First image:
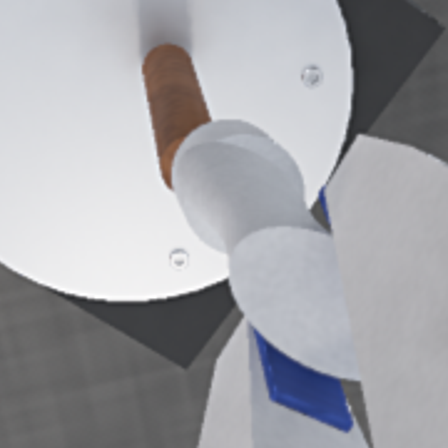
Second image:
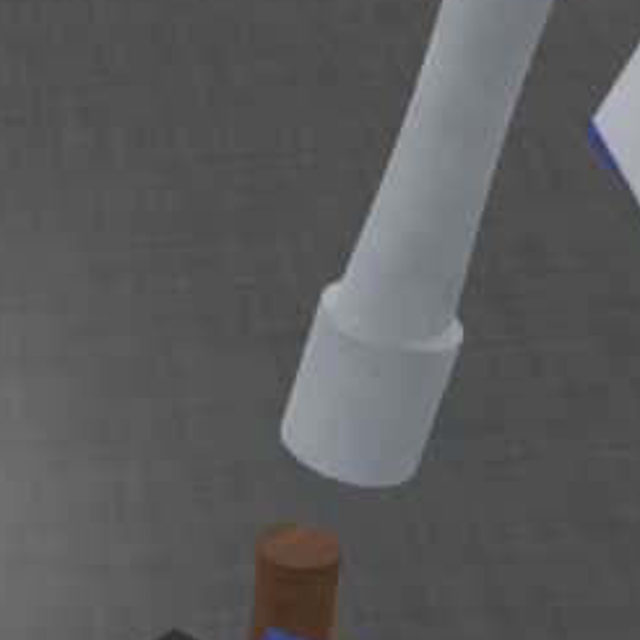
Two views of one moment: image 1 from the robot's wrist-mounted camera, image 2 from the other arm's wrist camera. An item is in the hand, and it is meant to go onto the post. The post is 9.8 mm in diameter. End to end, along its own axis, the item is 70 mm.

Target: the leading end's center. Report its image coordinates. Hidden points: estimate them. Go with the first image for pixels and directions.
[227, 174]
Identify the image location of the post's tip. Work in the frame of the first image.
[192, 167]
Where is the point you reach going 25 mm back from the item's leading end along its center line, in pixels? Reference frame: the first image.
[252, 207]
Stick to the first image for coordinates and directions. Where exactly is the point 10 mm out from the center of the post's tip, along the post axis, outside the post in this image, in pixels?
[198, 189]
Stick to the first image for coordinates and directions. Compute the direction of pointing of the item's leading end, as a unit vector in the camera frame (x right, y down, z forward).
[-0.01, -0.23, 0.97]
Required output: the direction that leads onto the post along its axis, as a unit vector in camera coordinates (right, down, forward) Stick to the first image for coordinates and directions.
[0.00, -0.39, 0.92]
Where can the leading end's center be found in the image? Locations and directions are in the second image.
[347, 449]
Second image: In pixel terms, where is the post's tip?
[299, 545]
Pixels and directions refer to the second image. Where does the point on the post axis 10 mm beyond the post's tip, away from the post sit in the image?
[308, 470]
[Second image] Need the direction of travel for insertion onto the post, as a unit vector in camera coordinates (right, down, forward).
[-0.06, 0.88, 0.48]
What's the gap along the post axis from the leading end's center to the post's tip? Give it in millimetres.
15.1 mm
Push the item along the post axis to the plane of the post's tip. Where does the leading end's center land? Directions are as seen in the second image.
[332, 564]
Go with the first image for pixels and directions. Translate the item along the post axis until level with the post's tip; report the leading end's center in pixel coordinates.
[216, 141]
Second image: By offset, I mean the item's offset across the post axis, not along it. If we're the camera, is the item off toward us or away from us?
toward us
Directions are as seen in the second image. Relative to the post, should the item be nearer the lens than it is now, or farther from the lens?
Farther
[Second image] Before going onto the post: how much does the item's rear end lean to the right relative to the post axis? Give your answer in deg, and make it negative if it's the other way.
10
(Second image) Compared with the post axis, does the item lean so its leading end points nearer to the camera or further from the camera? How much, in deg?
0 deg
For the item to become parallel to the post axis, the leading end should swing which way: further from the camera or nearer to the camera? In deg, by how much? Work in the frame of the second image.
0 deg
